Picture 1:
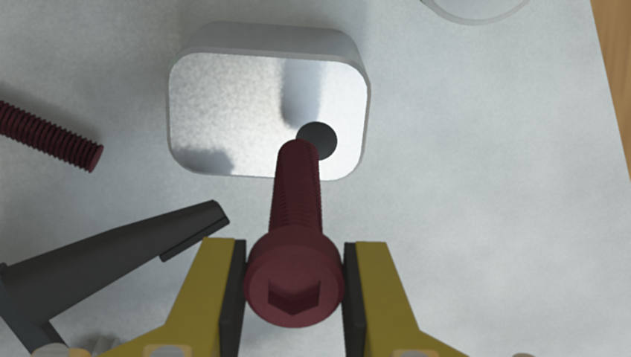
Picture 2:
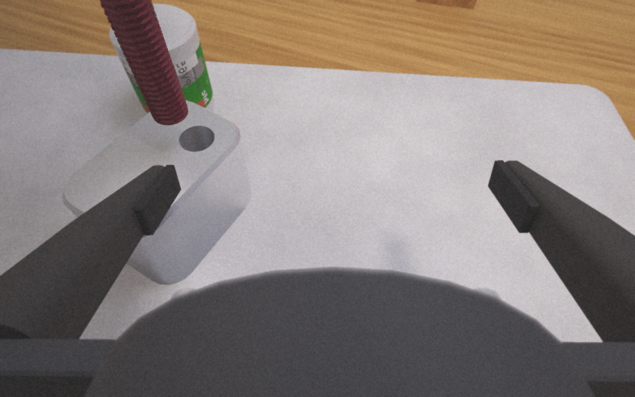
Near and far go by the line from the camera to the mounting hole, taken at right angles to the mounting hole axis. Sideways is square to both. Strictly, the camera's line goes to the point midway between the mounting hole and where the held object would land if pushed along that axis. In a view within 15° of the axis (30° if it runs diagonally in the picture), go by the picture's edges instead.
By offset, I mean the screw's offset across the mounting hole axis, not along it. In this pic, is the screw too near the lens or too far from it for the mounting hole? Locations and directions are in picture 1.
Too near
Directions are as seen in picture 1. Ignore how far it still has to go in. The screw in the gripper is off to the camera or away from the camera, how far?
To the camera, 1.9 mm.
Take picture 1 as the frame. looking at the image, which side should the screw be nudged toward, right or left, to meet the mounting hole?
right
